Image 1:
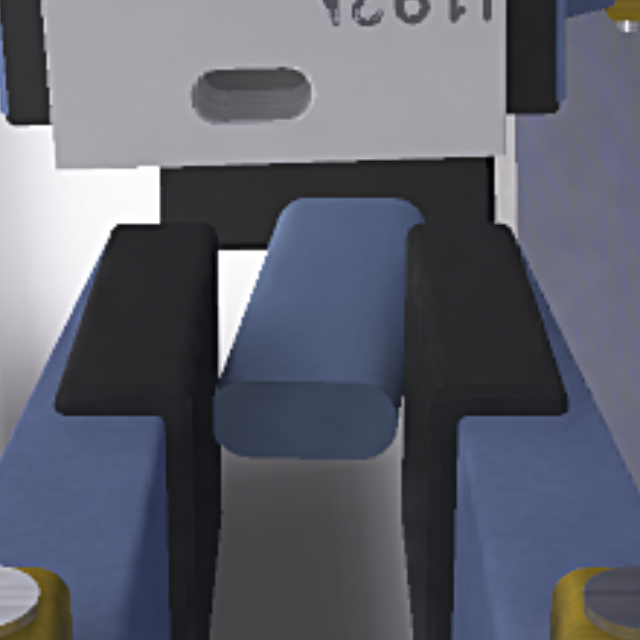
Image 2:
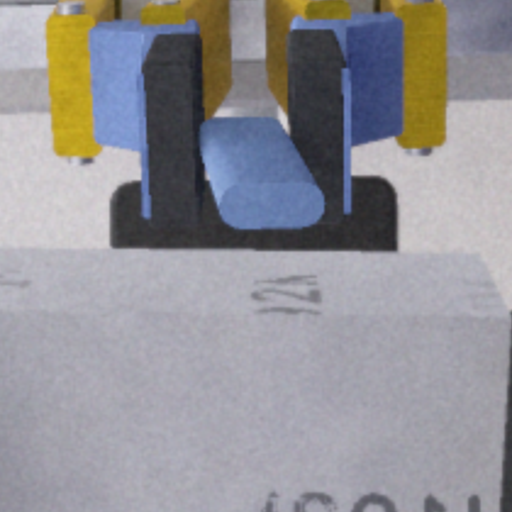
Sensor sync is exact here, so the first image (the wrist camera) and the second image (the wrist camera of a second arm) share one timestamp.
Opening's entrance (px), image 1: (252, 95)
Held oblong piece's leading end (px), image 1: (351, 228)
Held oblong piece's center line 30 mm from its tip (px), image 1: (308, 395)
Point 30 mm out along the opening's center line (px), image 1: (241, 188)
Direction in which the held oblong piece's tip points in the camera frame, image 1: [0.11, -0.30, 0.95]
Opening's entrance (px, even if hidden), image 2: (170, 331)
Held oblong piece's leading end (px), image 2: (272, 205)
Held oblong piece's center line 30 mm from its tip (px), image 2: (243, 142)
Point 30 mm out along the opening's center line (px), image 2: (185, 233)
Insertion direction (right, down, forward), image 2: [-0.04, 0.28, -0.96]
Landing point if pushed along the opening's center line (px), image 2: (278, 328)
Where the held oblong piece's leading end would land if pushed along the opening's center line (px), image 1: (343, 96)
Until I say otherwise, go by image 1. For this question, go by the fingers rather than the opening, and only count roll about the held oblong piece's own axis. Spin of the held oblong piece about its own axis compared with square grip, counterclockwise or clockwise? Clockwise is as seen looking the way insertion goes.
Counterclockwise
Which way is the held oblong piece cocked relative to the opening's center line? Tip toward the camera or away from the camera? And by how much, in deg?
Toward, 1°
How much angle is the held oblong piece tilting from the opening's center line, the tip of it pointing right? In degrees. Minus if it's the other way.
6
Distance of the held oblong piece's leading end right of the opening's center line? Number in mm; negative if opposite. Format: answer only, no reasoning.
9.2
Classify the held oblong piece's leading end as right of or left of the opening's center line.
Right
